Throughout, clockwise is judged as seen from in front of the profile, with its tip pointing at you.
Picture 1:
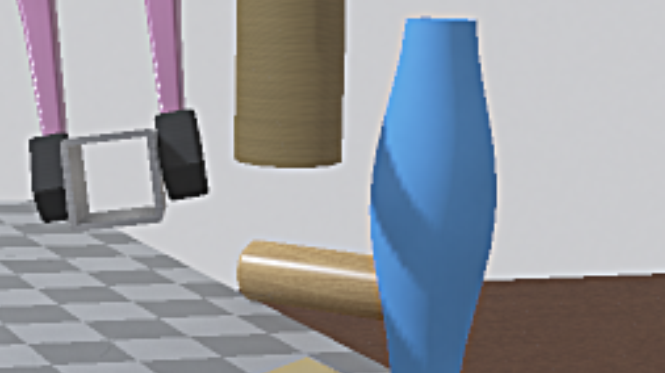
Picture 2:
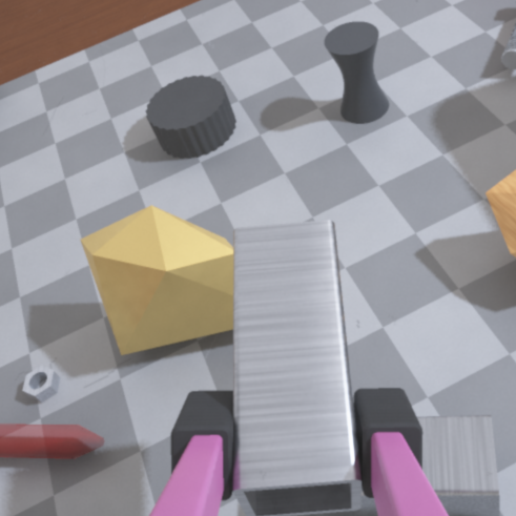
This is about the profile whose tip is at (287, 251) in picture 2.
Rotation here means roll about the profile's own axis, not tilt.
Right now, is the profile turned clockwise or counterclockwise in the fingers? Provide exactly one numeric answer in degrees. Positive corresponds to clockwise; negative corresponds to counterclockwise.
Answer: +4
